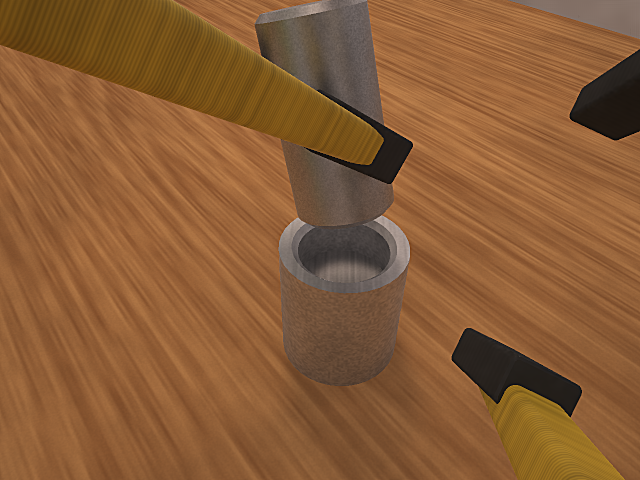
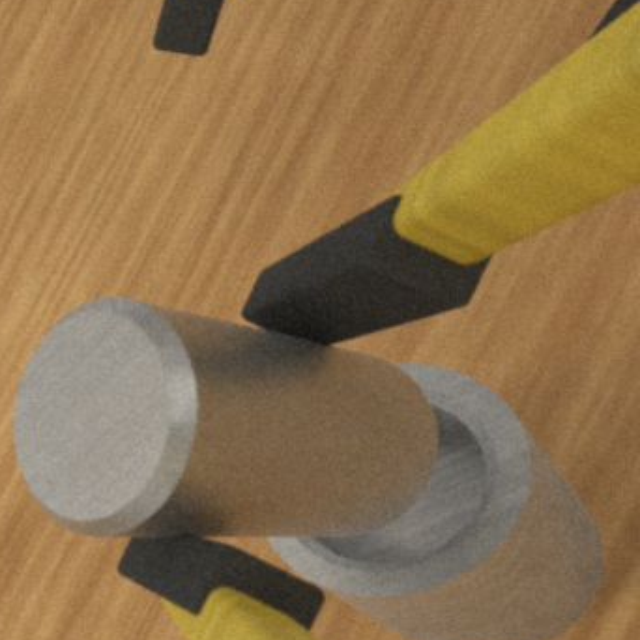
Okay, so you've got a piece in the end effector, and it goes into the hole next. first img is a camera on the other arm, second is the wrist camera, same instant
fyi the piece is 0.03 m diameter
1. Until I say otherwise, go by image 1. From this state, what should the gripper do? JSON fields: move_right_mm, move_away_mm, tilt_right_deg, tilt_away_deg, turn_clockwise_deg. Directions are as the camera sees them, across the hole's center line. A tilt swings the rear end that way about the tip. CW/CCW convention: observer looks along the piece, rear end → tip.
{"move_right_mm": 0.0, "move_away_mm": 0.0, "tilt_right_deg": 13, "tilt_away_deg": -14, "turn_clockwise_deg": 0}
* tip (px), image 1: [346, 210]
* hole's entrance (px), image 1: [344, 245]
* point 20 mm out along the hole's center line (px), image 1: [347, 195]
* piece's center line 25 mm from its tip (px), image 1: [332, 131]
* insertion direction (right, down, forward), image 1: [-0.01, 0.76, 0.65]
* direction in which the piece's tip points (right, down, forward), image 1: [0.19, 0.89, 0.43]
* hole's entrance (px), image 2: [376, 475]
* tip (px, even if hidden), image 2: [341, 444]
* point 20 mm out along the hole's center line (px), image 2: [326, 431]
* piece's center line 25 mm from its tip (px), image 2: [249, 434]
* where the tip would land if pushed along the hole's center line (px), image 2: [376, 475]
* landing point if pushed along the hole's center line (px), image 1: [344, 245]

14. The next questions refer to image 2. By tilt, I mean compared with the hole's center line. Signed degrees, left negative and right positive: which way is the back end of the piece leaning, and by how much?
-12°
